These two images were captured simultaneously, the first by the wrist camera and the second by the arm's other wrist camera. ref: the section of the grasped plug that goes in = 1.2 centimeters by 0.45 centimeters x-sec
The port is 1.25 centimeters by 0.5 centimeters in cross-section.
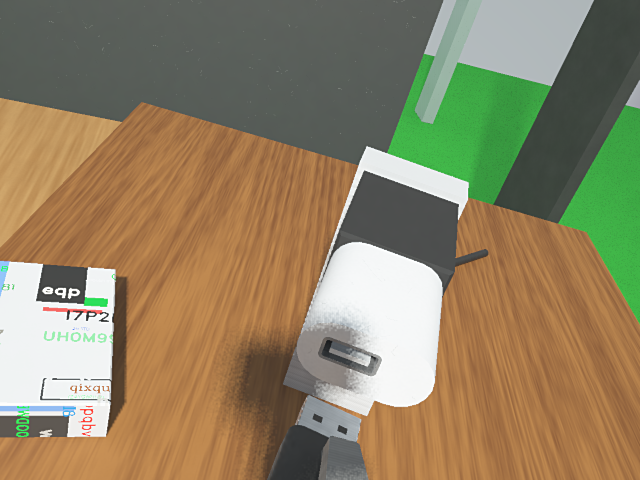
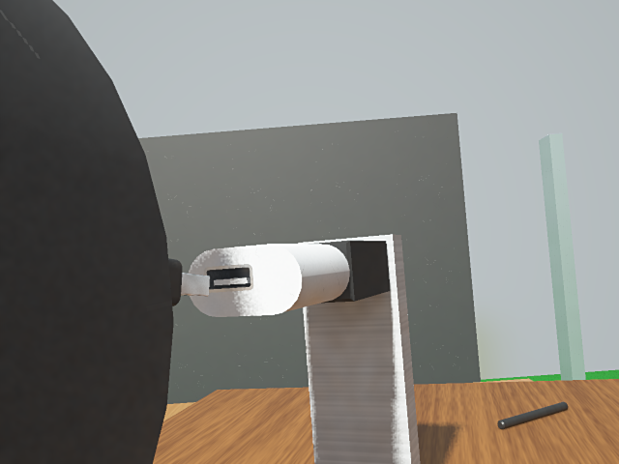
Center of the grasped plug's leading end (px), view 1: (331, 414)
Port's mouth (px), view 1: (349, 356)
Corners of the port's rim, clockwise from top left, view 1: (327, 338), (379, 358), (372, 374), (320, 354)
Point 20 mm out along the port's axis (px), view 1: (332, 419)
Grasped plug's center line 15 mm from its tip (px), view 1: (316, 465)
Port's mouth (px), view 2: (228, 278)
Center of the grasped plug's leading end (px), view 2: (187, 285)
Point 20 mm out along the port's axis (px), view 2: (184, 283)
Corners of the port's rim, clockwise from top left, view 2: (206, 270), (249, 266), (251, 286), (207, 289)
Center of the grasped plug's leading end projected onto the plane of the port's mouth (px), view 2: (226, 281)
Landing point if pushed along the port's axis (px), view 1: (346, 357)
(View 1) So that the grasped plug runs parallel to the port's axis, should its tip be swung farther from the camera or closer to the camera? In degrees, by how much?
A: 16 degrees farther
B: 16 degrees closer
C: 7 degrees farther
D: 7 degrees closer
D
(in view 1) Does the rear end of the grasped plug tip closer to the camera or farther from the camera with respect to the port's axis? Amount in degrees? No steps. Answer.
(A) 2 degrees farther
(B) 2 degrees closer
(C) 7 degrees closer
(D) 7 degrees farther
C
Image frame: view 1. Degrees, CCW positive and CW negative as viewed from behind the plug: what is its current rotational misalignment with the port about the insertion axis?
-4°
